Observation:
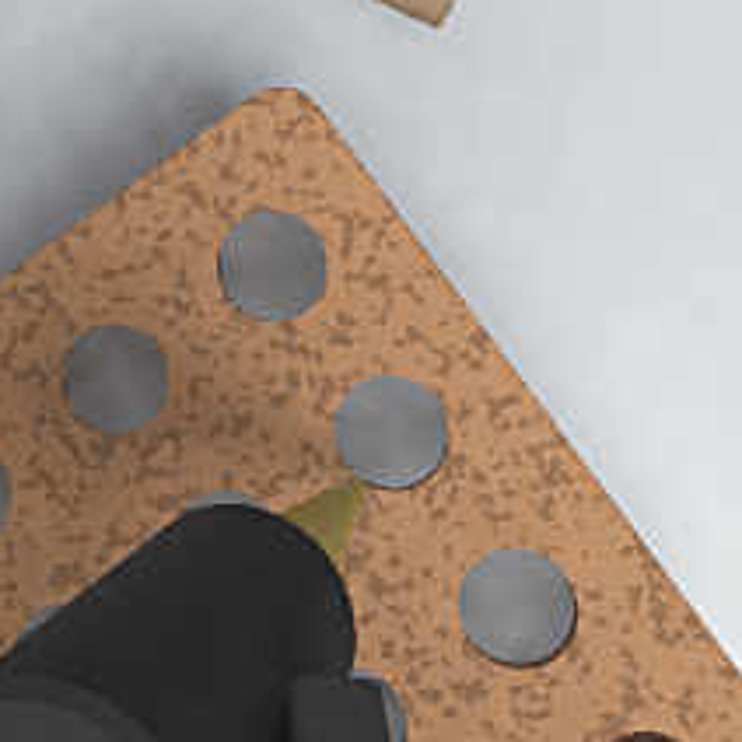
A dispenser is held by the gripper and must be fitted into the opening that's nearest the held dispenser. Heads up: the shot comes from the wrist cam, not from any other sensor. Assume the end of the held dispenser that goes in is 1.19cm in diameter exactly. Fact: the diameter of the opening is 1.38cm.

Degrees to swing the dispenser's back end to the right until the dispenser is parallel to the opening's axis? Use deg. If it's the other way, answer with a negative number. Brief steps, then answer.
Tip at (355, 485)
50 mm back along its center line: (251, 608)
If it were straight, that would be at (355, 577)
The difference has a component of 105.1 px to the left
At about 12.16 px/mm, that's 105.1 / 12.16 = 8.6 mm
Its back end leans asin(8.6 / 50) = 10° that way, so its tip points to the right
=> +10
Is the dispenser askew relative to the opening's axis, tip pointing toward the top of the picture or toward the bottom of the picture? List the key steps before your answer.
Tip at (355, 485)
50 mm back along its center line: (251, 608)
If it were straight, that would be at (355, 577)
The difference has a component of 36.8 px toward the bottom of the picture
At about 12.53 px/mm, that's 36.8 / 12.53 = 2.9 mm
Its back end leans asin(2.9 / 50) = 3° that way, so its tip points toward the top of the picture
=> up
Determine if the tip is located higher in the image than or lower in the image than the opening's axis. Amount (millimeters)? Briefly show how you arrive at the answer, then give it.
Tip at (355, 485), opening at (391, 432)
Gap along the axis ≈ 9.1 mm
Pushed straight in, it lands at (355, 473)
Its miss has a component of 41.9 px toward the bottom of the picture
Scale that way ≈ 8.51 px/mm
Offset = 41.9 / 8.51 = 4.9 mm
=> 4.9 mm lower
